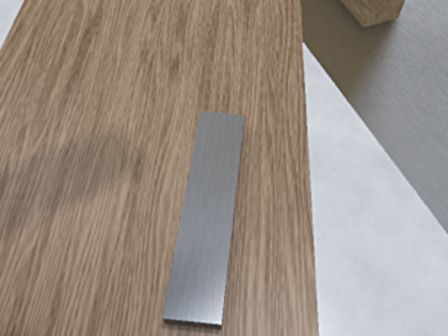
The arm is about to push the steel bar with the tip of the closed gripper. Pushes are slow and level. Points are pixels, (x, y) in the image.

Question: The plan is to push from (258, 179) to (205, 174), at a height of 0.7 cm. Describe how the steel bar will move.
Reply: It slides, and turns counterclockwise by about 20° (seen from above).
